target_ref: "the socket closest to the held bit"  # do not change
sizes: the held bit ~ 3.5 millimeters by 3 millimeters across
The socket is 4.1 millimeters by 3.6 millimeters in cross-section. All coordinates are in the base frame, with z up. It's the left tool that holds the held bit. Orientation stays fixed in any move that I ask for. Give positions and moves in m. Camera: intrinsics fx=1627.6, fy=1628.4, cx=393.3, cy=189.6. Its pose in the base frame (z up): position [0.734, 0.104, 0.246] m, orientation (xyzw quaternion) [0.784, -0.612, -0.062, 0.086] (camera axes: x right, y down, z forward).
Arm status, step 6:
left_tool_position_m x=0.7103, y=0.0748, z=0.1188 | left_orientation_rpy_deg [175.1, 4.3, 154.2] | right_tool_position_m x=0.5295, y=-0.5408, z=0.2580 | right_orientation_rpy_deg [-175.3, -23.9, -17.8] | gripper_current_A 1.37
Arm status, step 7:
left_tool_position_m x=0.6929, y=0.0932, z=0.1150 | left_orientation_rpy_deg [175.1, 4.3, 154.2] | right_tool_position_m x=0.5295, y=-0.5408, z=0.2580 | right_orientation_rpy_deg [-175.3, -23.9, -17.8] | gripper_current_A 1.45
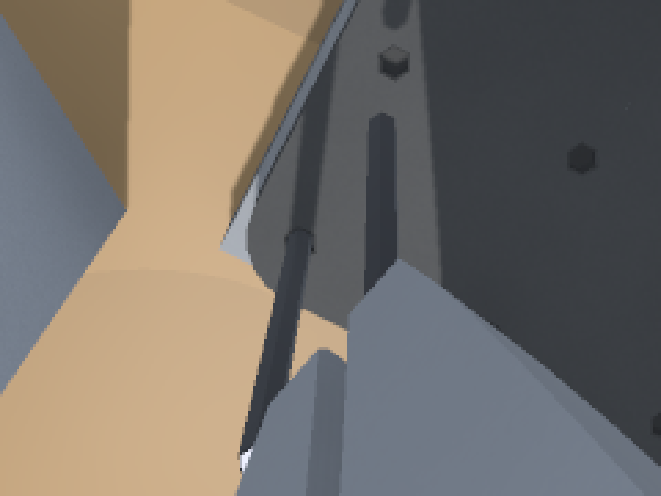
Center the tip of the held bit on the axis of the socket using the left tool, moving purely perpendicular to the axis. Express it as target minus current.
x=0.0042, y=-0.0006, z=0.0000
